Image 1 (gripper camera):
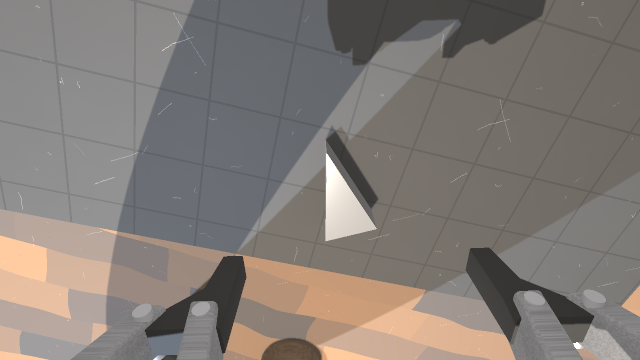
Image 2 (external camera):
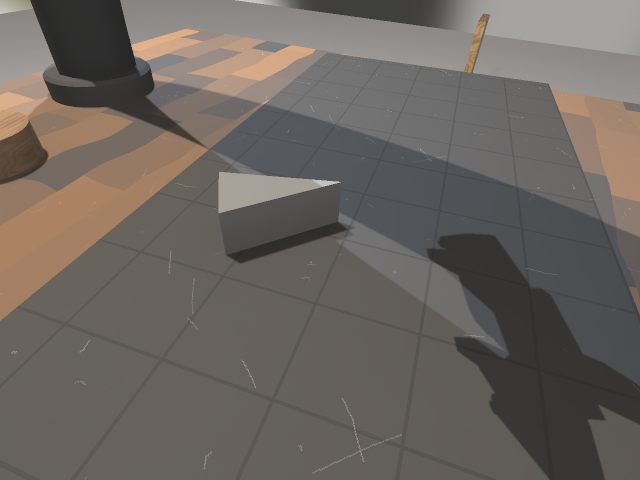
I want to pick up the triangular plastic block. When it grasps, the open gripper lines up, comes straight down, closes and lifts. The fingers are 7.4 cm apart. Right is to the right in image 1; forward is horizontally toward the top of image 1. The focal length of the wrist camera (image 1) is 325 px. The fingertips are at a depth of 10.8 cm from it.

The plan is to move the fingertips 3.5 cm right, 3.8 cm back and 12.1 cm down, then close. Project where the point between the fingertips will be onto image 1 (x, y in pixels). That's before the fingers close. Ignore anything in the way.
[383, 193]

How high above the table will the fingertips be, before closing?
1.1 cm

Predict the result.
A finger hits the triangular plastic block on the way in.

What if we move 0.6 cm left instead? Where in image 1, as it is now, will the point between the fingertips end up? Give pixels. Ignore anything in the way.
[336, 263]

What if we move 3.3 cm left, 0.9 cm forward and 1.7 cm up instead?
[242, 278]
